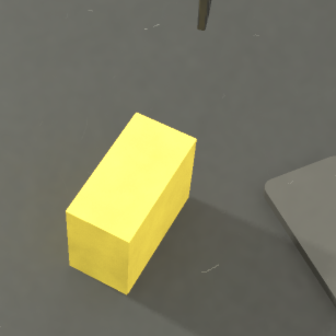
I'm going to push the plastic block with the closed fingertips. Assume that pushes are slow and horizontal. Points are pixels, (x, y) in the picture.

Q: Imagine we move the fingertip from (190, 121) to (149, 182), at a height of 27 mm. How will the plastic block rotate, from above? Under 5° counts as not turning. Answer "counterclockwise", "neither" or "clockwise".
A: neither
